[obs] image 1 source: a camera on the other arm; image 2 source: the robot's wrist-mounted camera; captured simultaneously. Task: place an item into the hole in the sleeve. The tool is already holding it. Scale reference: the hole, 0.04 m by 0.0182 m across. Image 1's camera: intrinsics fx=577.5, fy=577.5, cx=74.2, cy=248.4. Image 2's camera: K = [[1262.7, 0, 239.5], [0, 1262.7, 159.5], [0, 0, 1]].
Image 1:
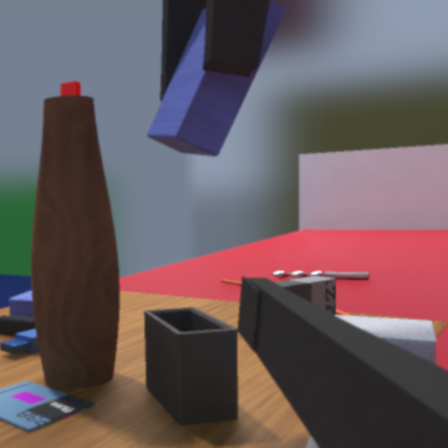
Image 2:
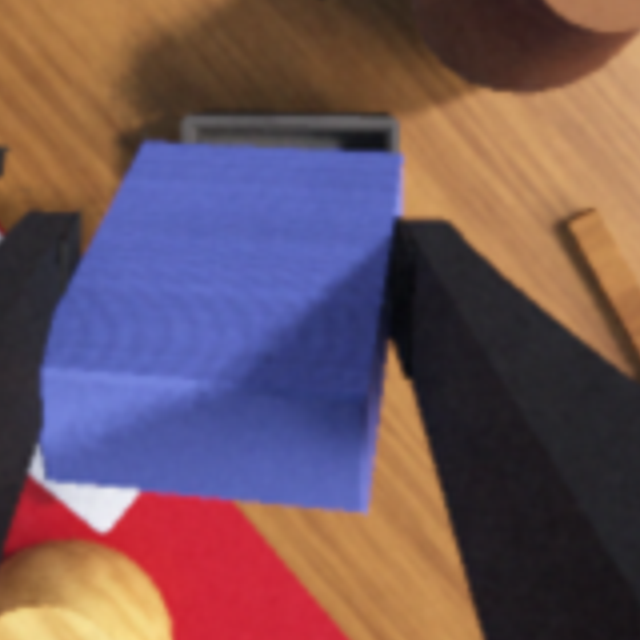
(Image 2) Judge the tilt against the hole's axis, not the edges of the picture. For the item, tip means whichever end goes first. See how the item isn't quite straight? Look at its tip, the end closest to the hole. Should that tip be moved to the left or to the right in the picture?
Left
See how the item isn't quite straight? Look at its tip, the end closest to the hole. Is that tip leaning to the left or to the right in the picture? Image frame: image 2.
Right
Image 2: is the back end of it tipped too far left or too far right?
left
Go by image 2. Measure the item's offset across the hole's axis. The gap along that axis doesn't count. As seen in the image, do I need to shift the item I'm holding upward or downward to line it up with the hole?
downward
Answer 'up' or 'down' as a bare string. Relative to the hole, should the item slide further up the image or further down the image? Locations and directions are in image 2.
down
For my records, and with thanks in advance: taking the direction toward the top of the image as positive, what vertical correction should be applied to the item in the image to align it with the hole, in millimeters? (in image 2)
-2 mm
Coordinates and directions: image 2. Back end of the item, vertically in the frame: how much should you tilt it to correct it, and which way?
25°, up
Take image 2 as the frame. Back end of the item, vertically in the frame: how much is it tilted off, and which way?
25°, down
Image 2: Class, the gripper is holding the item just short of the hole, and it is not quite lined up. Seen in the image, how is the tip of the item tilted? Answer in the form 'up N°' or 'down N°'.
up 25°
